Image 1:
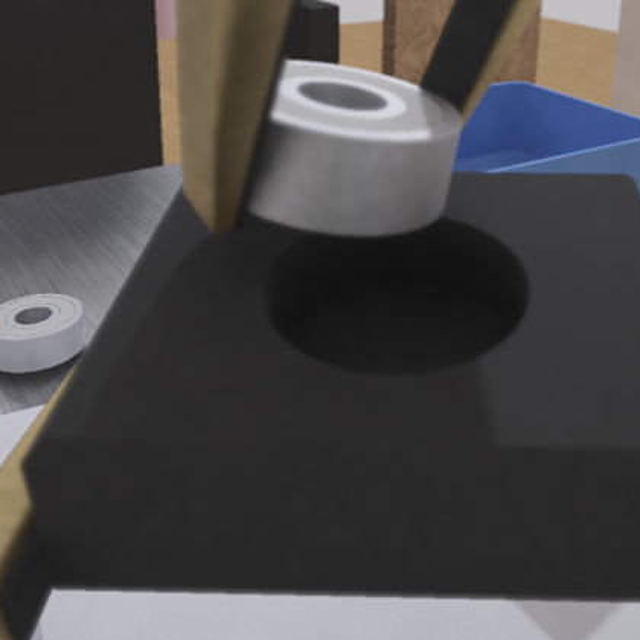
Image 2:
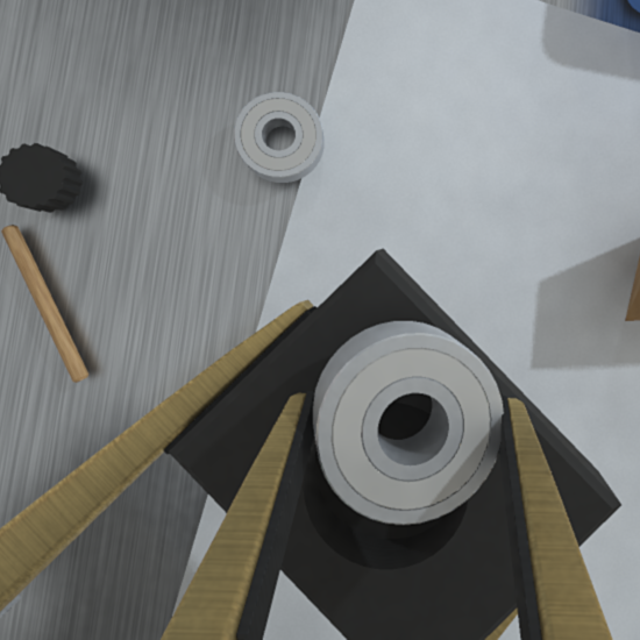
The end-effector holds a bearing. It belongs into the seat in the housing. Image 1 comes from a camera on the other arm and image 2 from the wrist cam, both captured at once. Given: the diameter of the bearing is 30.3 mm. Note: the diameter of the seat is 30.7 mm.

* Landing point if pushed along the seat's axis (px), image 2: [402, 398]
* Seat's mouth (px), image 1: [397, 282]
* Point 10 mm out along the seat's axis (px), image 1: [396, 207]
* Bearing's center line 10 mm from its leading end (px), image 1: [341, 106]
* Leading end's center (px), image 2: [400, 407]
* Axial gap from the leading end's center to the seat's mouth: 5.9 mm
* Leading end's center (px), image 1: [328, 180]
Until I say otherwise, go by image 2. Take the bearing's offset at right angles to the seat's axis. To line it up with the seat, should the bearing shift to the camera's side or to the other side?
the other side
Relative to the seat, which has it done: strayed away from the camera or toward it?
toward
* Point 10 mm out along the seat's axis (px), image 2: [382, 509]
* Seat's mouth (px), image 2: [386, 485]
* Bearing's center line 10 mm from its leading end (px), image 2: [411, 426]
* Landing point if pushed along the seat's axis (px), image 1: [329, 220]
